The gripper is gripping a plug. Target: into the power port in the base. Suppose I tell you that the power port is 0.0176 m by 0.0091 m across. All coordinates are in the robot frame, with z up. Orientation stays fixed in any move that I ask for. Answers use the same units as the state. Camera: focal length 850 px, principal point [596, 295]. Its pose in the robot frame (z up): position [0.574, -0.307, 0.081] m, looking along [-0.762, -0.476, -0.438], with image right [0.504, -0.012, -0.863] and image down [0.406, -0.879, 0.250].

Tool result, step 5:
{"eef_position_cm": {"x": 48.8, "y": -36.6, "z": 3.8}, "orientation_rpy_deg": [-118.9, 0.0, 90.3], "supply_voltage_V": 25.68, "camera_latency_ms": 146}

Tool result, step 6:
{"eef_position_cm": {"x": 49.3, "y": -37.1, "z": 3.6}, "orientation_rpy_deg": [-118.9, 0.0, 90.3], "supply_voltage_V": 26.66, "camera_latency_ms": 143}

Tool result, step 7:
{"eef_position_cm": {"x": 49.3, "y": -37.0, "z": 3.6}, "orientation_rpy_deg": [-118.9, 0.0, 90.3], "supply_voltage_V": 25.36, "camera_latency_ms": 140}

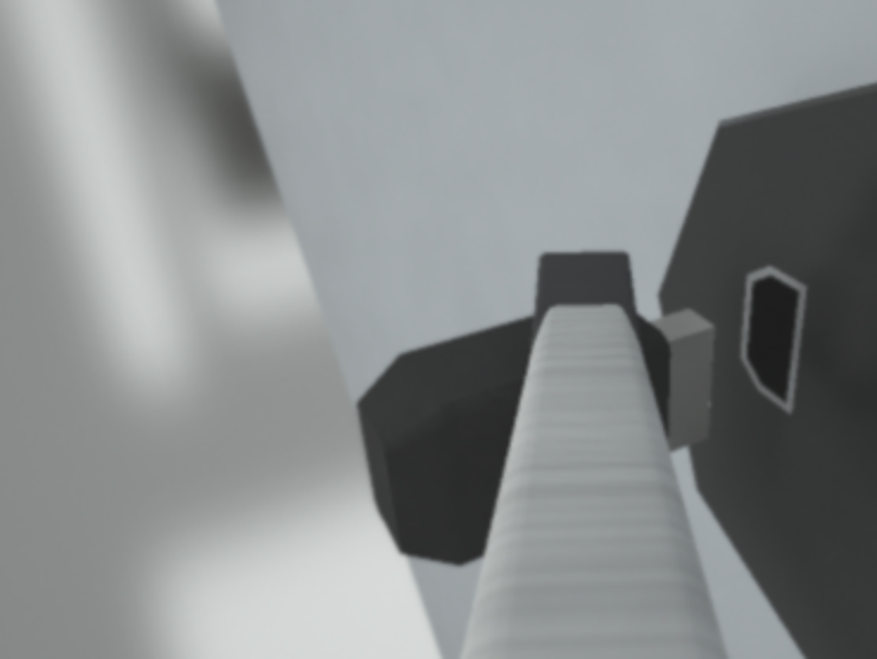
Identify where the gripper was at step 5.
{"x": 48.8, "y": -36.6, "z": 3.8}
